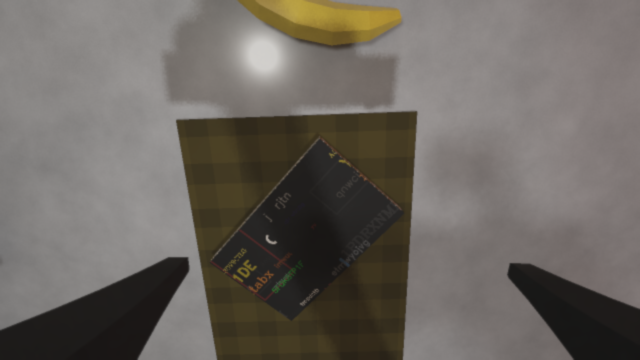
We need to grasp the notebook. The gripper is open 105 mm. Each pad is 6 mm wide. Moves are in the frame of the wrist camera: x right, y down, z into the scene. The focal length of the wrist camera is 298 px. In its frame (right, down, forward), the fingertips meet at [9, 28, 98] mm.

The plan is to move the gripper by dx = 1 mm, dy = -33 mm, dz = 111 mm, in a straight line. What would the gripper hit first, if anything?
Nothing

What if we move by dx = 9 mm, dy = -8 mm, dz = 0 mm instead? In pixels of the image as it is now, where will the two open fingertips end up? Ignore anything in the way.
[217, 239] and [536, 245]

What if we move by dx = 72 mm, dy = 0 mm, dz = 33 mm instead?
[385, 242] and [624, 246]

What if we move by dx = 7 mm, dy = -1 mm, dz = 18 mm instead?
[226, 248] and [496, 253]

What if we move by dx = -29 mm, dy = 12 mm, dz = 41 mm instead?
[164, 264] and [390, 268]
